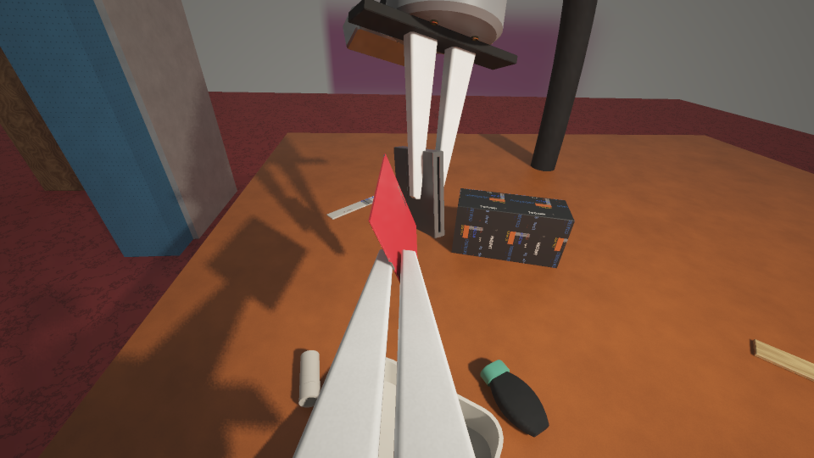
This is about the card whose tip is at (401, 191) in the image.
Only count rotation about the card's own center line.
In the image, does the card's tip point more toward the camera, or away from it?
away
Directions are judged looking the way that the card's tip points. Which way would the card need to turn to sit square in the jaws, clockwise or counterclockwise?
clockwise
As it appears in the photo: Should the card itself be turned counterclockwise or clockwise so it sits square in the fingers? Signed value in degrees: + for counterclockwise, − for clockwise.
-25
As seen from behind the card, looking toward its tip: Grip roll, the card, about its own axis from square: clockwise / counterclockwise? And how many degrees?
25° counterclockwise
